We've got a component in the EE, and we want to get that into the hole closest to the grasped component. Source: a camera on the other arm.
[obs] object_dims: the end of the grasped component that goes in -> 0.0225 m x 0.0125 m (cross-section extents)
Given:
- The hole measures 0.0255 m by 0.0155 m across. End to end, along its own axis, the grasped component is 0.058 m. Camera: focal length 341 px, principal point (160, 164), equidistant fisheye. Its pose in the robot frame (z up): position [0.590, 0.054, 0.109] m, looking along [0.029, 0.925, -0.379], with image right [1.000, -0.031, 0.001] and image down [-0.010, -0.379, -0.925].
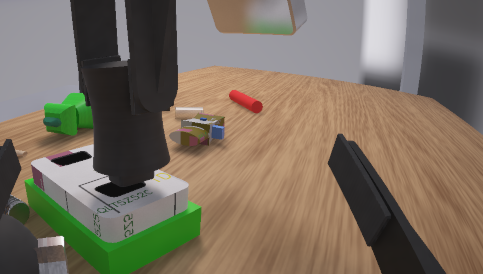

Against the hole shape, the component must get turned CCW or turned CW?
CCW
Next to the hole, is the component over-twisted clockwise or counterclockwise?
clockwise
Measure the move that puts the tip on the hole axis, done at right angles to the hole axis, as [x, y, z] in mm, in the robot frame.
[-6.4, 3.3, 0.0]
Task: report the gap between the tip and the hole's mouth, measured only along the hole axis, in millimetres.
5.5
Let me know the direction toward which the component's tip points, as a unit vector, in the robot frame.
[0.06, -0.02, -1.00]
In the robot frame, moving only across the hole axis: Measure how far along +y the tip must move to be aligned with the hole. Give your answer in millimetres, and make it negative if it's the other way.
3.3
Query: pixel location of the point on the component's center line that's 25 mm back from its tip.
(128, 131)
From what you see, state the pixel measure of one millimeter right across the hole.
1.9
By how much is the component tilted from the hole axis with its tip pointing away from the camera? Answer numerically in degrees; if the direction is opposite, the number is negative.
-1
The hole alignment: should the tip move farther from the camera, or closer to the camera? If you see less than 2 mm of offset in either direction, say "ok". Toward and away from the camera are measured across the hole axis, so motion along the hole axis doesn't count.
Farther
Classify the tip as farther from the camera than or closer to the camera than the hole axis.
Closer
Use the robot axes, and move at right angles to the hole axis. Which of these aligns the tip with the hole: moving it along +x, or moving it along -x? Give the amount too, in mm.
6.4 mm -x
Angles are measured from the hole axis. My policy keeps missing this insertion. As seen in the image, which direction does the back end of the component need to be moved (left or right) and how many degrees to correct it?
Right, 3 degrees
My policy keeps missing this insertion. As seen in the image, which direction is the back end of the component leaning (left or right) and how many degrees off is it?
Left, 3 degrees
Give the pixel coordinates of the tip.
(133, 179)
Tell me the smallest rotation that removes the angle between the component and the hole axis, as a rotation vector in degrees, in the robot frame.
[1, 4, 0]
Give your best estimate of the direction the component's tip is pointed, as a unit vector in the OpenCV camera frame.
[0.06, 0.93, 0.36]
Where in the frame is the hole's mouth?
(121, 186)
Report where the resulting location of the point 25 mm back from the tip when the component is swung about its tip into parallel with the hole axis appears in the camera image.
(131, 131)
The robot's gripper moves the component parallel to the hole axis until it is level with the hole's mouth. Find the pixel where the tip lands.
(133, 188)
